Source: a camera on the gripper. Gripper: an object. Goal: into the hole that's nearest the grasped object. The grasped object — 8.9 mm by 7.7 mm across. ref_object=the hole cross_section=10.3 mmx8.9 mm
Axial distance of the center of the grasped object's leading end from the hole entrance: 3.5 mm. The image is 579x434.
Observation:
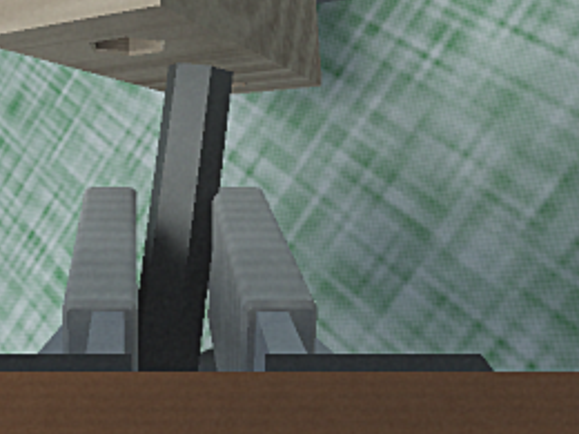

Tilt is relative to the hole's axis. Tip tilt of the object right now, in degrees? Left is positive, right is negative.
-9°

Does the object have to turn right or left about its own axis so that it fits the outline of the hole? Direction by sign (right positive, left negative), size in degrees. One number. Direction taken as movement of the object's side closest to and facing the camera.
-14

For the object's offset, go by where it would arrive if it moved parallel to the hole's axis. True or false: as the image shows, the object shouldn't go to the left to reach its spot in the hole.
False

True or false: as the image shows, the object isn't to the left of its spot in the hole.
True

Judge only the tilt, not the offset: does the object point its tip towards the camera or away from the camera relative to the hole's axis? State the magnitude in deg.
Towards, 4°
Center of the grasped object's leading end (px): [200, 68]
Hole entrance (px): [127, 47]
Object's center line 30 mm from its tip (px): [170, 302]
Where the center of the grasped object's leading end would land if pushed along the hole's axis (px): [199, 43]
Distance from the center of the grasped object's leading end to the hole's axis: 9.8 mm
